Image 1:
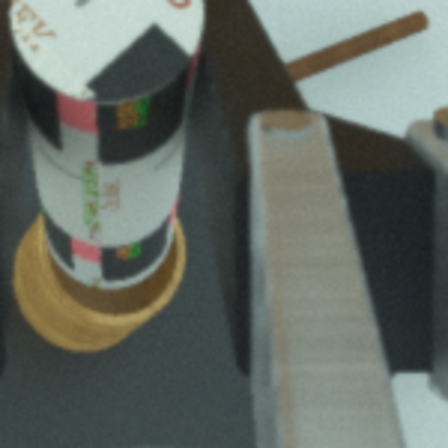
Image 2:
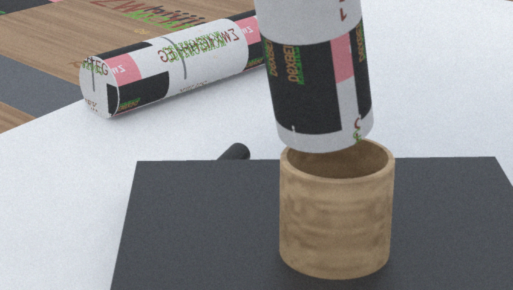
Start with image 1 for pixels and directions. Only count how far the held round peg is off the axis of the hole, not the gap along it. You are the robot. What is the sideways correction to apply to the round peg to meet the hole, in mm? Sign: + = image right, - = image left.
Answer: +2.5 mm
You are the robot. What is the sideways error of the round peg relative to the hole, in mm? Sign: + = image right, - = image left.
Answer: -2.5 mm
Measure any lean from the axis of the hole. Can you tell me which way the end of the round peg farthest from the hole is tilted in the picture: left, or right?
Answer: Left
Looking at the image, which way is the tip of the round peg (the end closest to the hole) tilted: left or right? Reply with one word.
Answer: right
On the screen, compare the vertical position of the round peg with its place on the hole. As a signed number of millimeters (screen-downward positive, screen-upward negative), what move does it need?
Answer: +1.6 mm
